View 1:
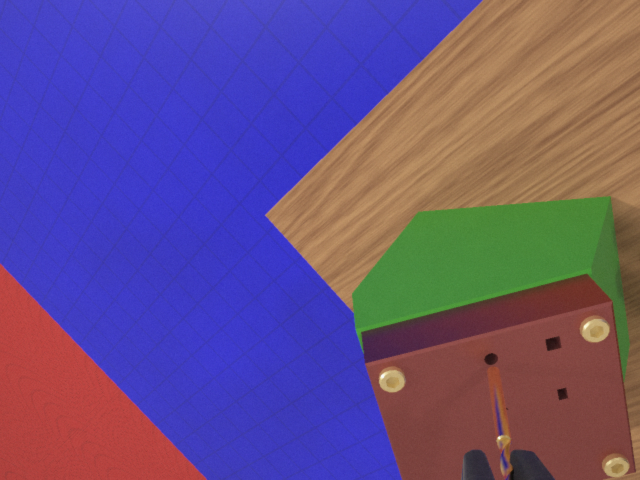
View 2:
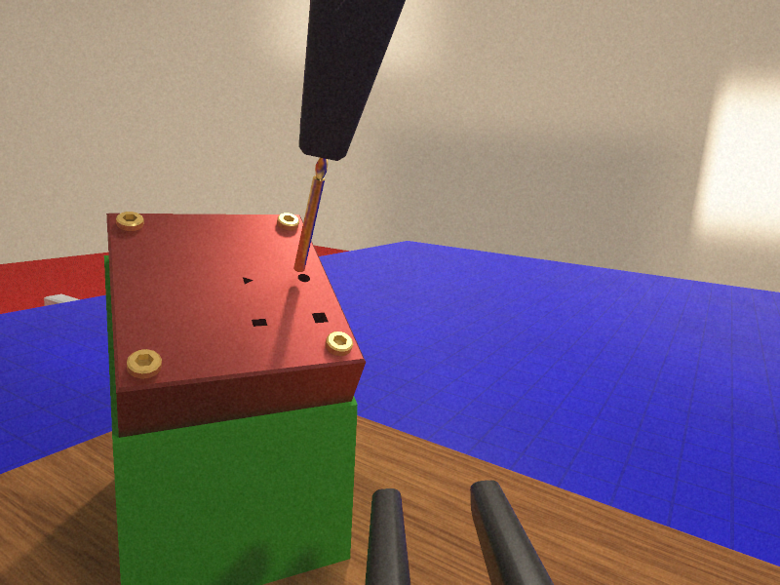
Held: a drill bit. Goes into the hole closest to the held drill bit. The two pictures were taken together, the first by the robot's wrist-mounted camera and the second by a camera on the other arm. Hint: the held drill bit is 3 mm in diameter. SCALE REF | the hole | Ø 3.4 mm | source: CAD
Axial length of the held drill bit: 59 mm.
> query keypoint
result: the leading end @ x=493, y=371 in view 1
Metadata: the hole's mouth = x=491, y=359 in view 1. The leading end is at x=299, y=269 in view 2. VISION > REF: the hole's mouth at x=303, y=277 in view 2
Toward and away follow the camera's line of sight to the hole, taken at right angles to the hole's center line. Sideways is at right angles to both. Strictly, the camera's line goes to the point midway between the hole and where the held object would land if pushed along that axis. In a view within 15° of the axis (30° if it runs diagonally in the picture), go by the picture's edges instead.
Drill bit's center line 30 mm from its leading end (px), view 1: x=506, y=453
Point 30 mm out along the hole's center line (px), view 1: x=528, y=441
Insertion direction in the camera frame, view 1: [0.00, -0.38, 0.93]
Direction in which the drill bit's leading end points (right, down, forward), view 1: [0.17, -0.36, 0.92]
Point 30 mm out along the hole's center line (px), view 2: x=325, y=183
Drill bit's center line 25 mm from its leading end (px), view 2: x=317, y=183
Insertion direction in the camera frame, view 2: [-0.27, 0.75, 0.61]
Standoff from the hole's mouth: 2.6 mm
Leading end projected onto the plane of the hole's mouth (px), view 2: x=297, y=277
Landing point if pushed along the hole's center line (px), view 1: x=490, y=365

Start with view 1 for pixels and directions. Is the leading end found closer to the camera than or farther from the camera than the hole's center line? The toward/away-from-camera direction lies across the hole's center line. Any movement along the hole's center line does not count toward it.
Farther

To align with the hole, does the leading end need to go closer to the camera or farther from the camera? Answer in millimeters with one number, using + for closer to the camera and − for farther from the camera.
1.6

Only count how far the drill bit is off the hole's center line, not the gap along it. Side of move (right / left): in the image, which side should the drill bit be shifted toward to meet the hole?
Right

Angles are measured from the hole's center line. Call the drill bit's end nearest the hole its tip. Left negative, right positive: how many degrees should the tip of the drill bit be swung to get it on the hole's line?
-8°

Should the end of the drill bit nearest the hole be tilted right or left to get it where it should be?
left

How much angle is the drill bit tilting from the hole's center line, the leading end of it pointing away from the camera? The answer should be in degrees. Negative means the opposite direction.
5

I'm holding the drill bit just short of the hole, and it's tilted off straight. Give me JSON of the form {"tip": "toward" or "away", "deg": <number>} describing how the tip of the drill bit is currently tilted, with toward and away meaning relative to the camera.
{"tip": "away", "deg": 5}

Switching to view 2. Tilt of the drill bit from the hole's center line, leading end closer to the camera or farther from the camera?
Closer

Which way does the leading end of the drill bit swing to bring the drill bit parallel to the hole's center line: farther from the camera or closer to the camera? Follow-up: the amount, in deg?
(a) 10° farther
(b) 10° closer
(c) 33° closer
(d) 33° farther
a
